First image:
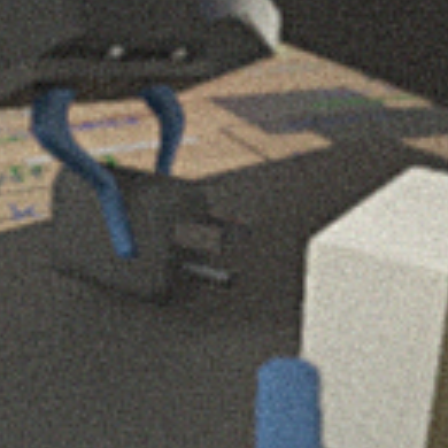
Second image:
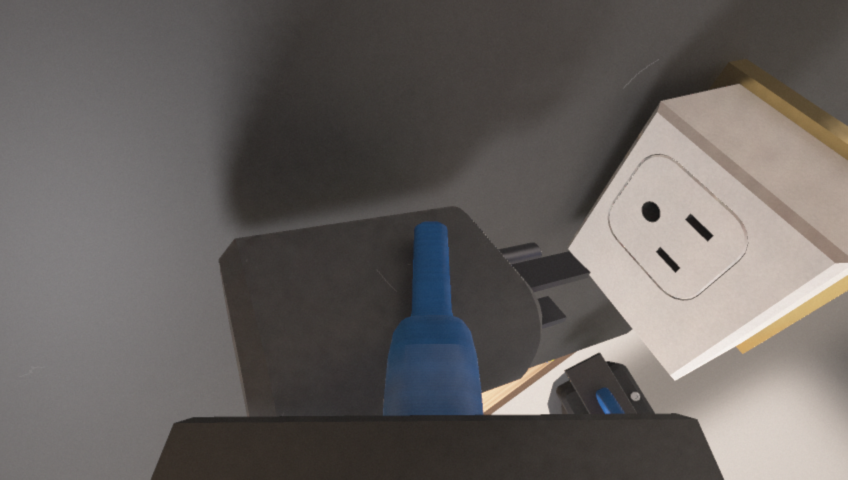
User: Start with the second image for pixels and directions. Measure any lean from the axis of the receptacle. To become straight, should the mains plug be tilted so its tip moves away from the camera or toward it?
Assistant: It should be tilted so its tip moves toward the camera.

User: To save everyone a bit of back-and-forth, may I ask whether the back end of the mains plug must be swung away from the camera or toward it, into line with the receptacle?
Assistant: Away

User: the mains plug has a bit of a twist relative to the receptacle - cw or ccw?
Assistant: ccw

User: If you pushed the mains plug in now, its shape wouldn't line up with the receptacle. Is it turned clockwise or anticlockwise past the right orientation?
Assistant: It's turned anticlockwise past it.

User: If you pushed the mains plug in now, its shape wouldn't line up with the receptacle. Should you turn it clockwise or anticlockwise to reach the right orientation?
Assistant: Turn it clockwise.

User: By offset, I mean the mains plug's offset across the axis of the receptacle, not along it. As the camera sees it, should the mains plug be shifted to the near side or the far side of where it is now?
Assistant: the far side

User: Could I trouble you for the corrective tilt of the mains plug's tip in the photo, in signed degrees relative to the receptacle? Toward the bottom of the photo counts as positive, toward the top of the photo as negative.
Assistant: -5°

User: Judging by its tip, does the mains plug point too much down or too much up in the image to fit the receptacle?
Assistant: down

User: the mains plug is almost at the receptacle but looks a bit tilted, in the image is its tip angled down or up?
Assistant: its tip is angled down.
